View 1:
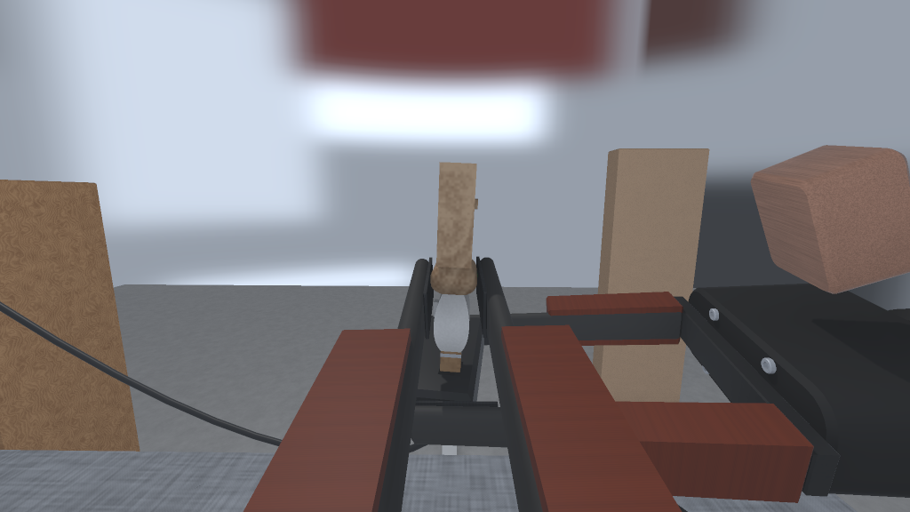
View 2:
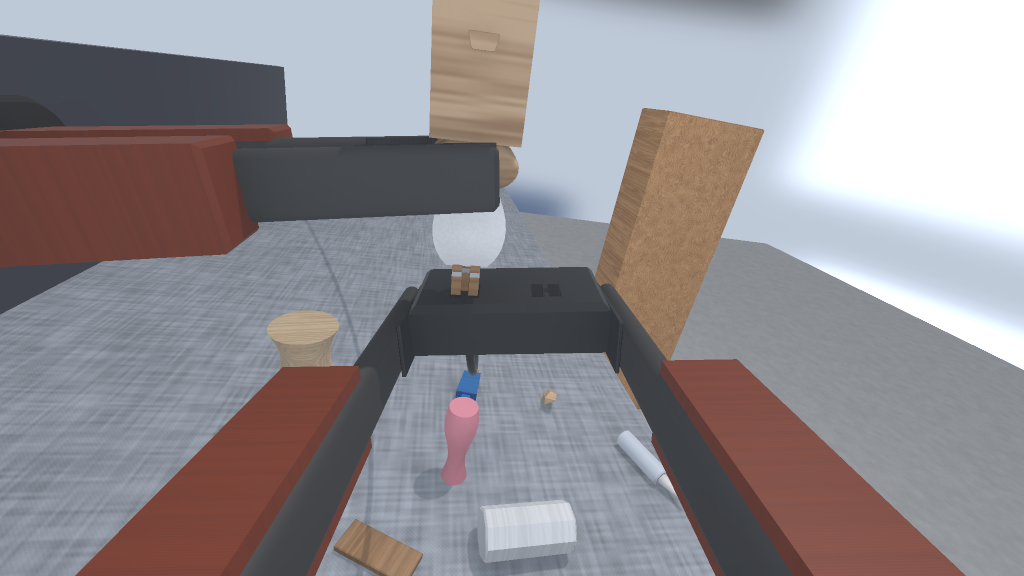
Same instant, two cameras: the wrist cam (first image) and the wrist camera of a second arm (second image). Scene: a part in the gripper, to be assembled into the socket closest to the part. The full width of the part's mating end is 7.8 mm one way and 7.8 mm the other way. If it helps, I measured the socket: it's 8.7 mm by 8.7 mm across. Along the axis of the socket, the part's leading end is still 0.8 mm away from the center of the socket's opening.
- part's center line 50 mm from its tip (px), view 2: (477, 108)
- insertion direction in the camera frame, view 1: [0.02, 0.94, 0.34]
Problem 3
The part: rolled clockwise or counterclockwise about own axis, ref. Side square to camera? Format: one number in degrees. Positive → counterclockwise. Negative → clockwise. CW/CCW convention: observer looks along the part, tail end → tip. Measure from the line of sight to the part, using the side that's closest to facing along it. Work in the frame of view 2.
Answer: 2.0
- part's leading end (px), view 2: (464, 289)
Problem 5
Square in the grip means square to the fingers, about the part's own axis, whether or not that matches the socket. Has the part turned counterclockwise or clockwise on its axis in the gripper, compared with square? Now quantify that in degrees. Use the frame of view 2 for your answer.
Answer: clockwise, 3.6°
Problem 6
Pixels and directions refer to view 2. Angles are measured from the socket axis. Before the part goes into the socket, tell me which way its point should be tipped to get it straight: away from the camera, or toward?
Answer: Toward
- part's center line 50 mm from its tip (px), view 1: (456, 241)
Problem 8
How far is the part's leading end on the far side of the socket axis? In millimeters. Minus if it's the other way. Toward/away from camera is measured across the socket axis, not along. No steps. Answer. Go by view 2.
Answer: 0.0
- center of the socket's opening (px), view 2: (465, 291)
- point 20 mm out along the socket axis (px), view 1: (449, 323)
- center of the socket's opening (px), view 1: (450, 368)
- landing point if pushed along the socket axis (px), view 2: (464, 291)
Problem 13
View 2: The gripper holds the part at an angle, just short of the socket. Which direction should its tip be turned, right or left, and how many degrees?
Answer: Right, 7.2 degrees
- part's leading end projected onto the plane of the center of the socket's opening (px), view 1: (450, 368)
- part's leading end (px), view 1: (450, 366)
